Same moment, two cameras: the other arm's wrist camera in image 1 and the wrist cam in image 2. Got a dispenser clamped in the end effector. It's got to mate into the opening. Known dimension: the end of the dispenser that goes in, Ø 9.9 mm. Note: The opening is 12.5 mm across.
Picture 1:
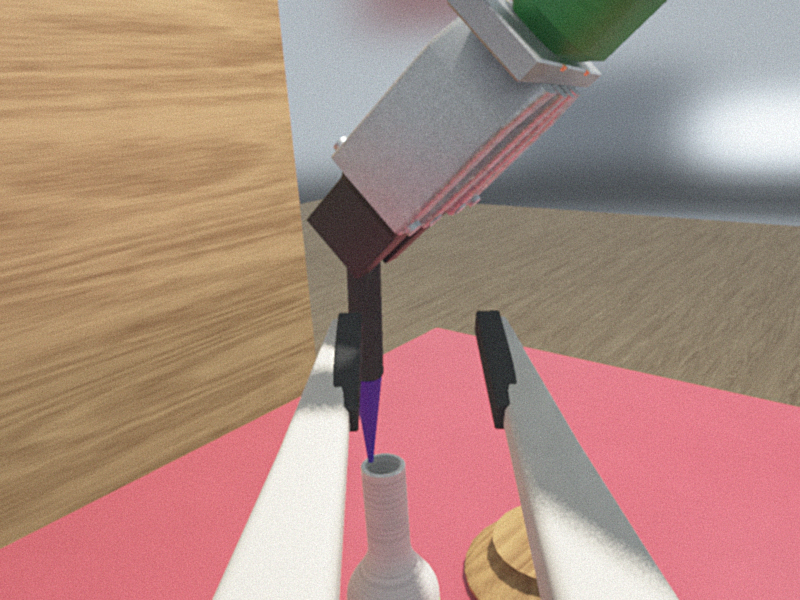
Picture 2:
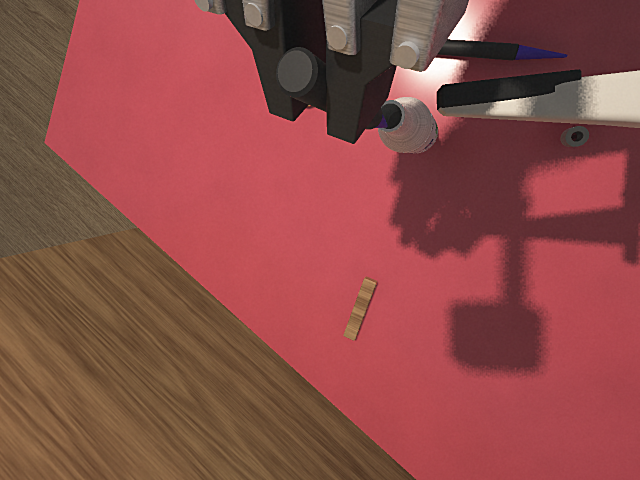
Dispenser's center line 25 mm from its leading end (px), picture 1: [368, 396]
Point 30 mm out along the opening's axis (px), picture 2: [377, 108]
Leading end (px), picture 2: [385, 125]
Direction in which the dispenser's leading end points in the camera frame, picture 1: [0.02, 0.96, 0.29]
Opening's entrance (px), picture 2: [389, 116]
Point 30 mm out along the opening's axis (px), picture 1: [376, 385]
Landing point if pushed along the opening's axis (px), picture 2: [385, 125]
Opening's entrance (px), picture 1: [382, 464]
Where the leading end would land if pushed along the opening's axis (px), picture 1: [370, 461]
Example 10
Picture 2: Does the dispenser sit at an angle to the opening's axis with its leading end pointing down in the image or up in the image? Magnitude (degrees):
2.2° down
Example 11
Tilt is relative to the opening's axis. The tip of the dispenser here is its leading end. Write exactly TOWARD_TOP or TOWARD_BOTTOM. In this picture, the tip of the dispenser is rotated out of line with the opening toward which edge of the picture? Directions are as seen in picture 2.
TOWARD_BOTTOM
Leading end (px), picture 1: [370, 461]
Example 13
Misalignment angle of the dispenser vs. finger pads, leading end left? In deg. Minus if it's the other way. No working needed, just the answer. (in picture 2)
0.0
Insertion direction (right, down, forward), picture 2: [0.36, -0.22, 0.91]
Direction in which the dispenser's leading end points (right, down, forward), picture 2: [0.38, -0.18, 0.91]
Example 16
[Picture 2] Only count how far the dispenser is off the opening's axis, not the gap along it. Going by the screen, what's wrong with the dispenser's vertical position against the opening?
It's low
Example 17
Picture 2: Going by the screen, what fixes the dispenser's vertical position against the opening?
Bring it higher
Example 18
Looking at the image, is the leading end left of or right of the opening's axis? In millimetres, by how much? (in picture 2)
2 mm left
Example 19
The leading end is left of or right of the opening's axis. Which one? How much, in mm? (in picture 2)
2 mm left
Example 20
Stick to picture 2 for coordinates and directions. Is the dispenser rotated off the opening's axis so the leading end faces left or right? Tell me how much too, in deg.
1.2° right
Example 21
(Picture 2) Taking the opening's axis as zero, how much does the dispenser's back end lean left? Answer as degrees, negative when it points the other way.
1.2
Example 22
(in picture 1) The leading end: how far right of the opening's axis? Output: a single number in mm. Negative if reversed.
-4
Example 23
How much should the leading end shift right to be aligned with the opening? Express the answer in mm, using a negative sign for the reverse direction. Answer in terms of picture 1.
4
